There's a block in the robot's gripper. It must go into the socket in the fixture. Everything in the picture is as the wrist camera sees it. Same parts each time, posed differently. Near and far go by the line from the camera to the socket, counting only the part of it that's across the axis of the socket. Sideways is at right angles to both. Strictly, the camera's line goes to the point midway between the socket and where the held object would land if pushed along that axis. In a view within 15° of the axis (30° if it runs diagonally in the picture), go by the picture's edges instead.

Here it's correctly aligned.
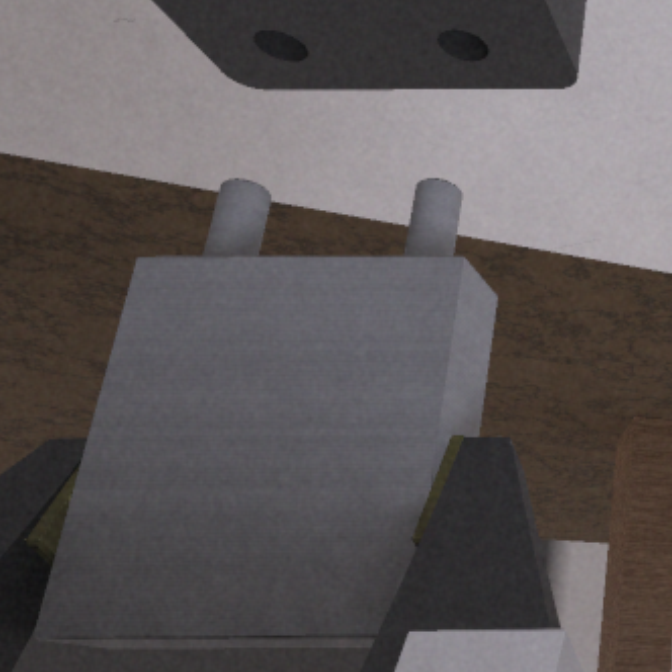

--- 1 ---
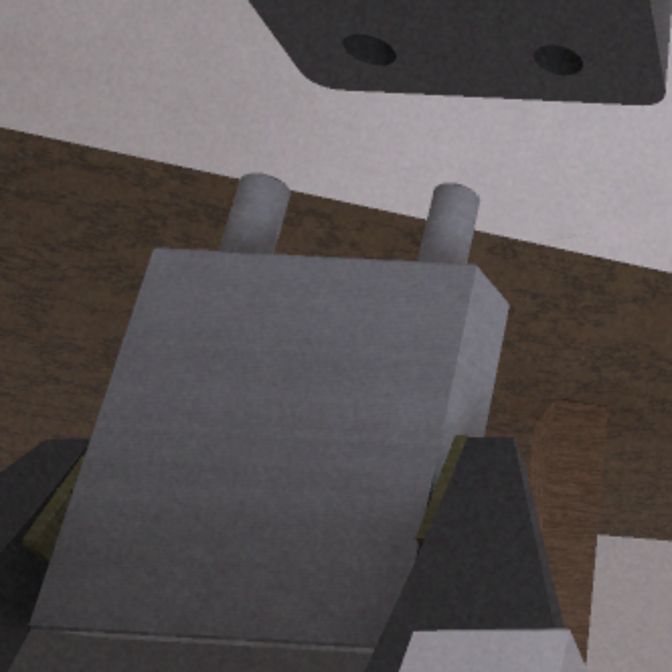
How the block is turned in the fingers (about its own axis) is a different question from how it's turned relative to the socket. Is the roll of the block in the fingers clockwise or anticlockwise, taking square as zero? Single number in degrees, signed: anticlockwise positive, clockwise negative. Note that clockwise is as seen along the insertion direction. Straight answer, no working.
0
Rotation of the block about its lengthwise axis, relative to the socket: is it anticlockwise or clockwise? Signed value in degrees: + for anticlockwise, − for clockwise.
5

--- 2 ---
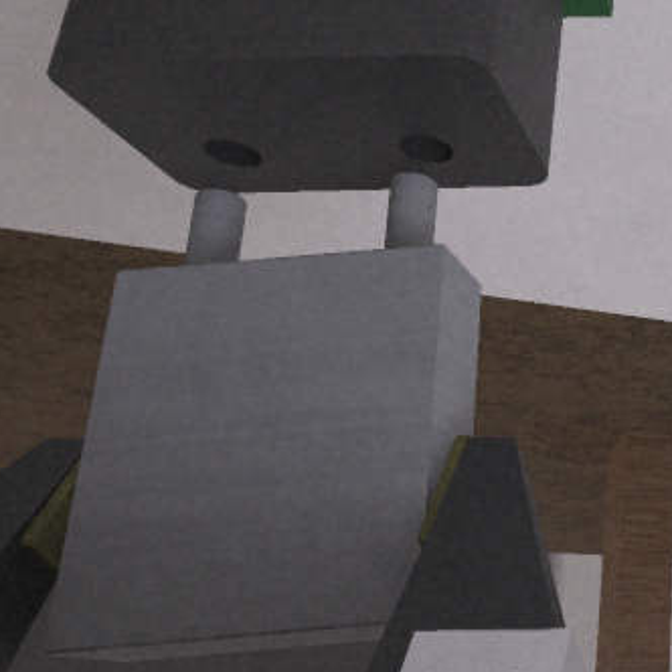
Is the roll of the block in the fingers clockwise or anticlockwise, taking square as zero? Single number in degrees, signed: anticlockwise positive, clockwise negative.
1
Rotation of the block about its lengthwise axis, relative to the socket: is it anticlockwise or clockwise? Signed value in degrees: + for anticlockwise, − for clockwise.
1

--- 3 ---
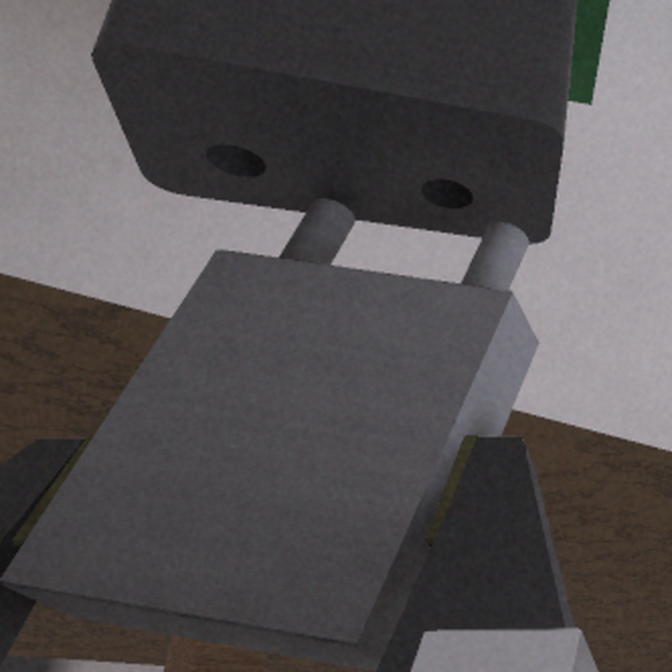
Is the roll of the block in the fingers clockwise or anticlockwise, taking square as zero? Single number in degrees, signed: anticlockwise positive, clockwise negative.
0
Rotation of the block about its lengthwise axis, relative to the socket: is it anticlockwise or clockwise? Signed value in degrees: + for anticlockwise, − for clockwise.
21

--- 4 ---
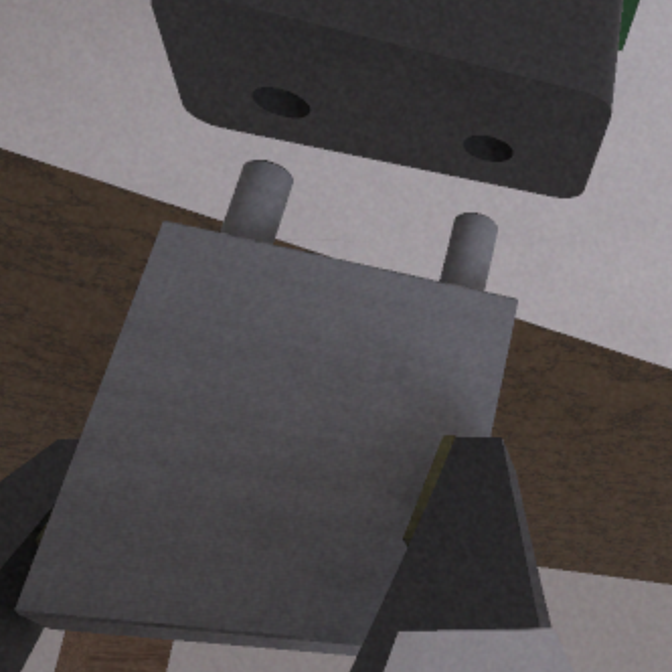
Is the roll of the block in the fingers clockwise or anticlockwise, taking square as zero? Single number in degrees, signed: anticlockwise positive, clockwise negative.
-24
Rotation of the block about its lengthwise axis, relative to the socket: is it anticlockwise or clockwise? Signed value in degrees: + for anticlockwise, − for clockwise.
1

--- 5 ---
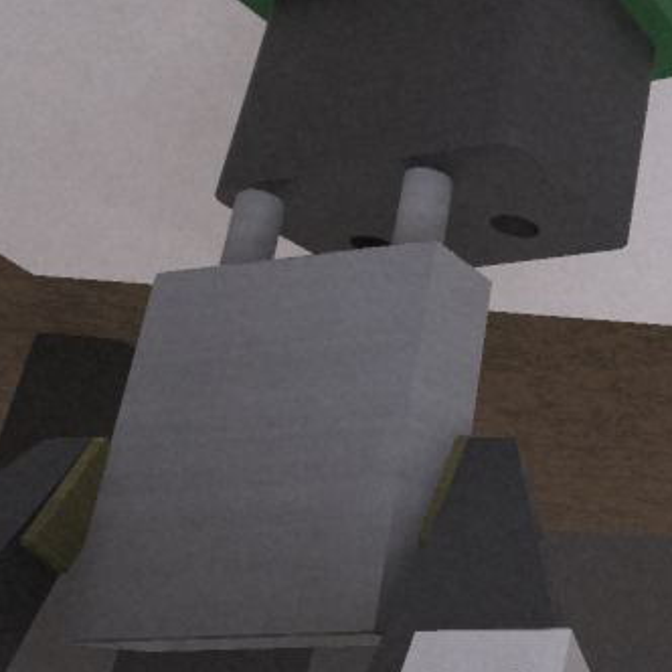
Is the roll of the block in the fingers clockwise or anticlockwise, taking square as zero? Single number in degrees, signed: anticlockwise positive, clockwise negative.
12
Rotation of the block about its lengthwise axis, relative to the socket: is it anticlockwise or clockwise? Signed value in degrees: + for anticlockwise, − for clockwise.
-6

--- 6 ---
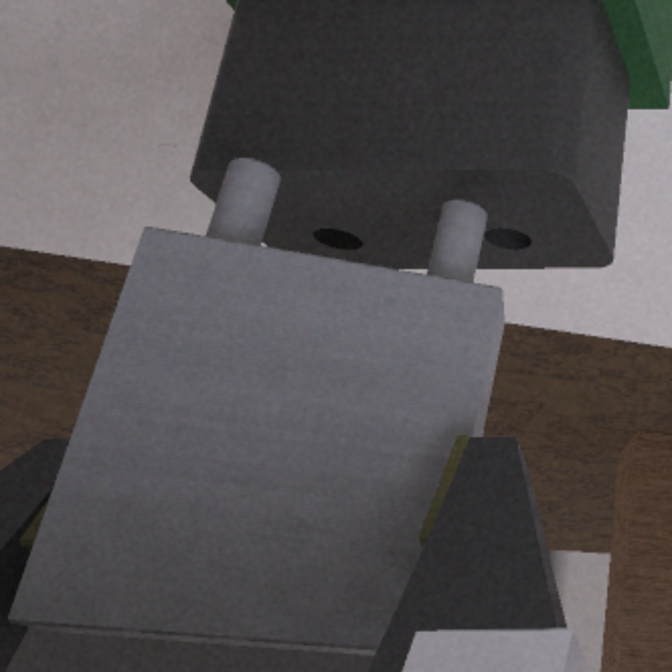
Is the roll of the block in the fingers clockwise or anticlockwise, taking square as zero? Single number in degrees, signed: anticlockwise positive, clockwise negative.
-18
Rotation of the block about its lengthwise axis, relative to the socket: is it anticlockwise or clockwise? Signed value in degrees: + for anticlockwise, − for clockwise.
-18

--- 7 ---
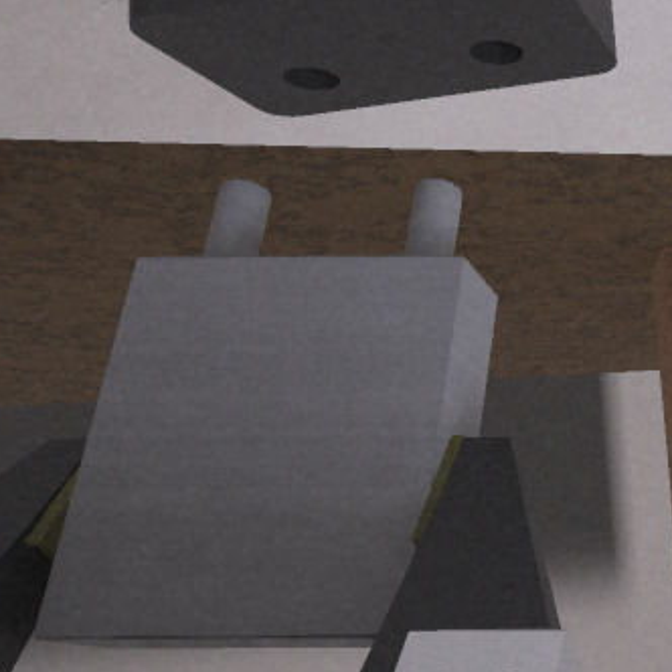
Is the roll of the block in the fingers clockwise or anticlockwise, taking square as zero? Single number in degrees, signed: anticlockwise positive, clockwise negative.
0
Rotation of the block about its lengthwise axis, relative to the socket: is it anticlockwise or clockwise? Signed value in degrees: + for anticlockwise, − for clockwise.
-4
